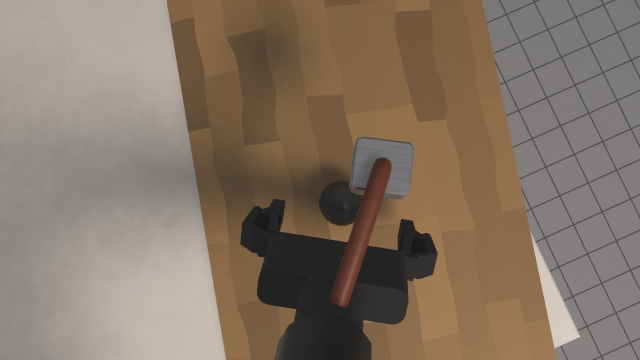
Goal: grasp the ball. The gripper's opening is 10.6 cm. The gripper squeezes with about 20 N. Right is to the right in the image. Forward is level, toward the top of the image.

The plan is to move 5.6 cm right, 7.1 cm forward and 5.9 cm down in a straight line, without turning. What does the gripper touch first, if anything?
The table
